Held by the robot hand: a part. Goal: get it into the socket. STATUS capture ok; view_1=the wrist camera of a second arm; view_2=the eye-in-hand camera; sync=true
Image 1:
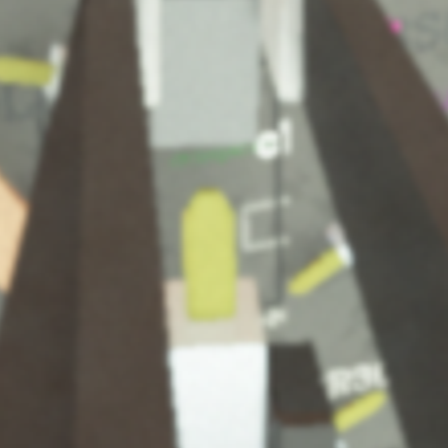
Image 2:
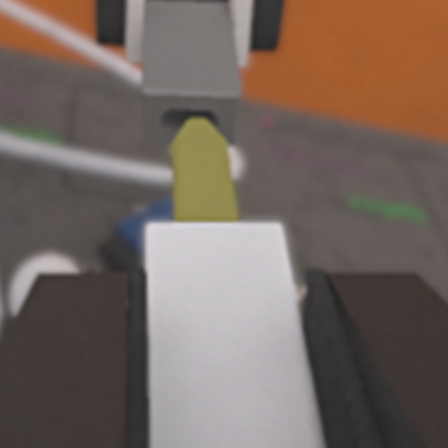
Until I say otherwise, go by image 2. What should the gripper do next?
Move the part 0.8 mm left and 4.2 mm to the far side. Then guide it straight in.
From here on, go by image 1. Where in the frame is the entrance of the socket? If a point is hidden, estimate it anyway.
(200, 125)
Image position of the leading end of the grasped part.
(208, 190)
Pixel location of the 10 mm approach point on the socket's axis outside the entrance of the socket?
(200, 202)
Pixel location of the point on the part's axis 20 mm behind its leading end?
(211, 335)
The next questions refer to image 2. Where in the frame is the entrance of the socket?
(189, 121)
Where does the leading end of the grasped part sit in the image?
(197, 122)
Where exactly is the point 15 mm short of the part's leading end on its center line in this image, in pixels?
(209, 249)
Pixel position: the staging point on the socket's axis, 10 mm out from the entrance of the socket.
(192, 191)
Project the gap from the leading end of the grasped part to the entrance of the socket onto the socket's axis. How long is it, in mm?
5.1 mm
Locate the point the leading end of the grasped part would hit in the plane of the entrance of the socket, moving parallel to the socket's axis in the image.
(195, 89)
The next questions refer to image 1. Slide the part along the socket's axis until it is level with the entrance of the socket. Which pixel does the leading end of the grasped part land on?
(208, 149)
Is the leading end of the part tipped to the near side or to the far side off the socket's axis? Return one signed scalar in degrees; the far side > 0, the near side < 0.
-1
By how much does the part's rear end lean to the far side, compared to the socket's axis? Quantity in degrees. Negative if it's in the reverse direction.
1
